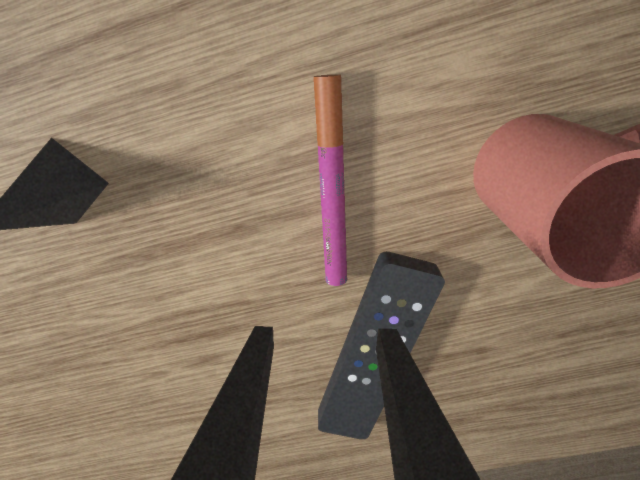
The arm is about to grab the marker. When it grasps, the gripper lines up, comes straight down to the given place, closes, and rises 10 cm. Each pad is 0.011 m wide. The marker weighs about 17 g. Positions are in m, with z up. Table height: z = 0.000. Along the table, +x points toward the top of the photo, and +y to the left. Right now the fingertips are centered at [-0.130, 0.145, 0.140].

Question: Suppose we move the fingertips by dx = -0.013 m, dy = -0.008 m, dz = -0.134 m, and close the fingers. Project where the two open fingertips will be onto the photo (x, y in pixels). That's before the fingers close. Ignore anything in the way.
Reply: [307, 223] and [363, 225]

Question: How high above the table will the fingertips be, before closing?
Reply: 0.006 m

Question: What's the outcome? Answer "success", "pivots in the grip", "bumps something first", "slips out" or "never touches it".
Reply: success
